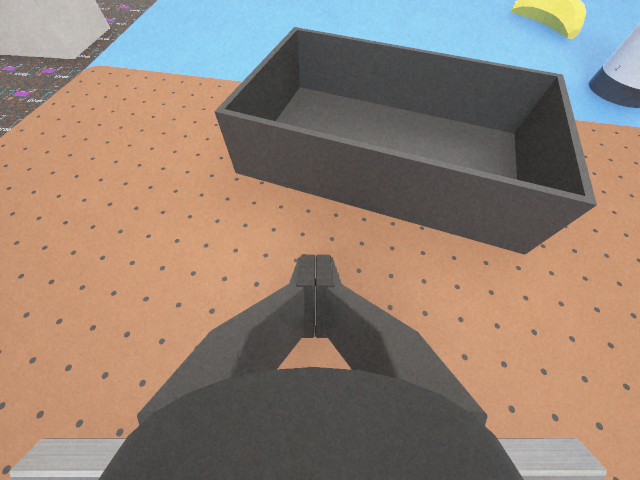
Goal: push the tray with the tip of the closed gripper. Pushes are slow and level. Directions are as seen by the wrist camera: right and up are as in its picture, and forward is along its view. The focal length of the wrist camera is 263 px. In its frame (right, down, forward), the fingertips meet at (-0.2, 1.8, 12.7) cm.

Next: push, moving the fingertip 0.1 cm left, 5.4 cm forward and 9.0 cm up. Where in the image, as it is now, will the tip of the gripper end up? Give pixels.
(315, 136)

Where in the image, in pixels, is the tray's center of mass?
(391, 134)

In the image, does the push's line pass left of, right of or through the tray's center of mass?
Left of it

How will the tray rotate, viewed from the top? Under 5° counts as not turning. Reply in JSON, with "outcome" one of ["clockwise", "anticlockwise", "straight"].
{"outcome": "clockwise"}
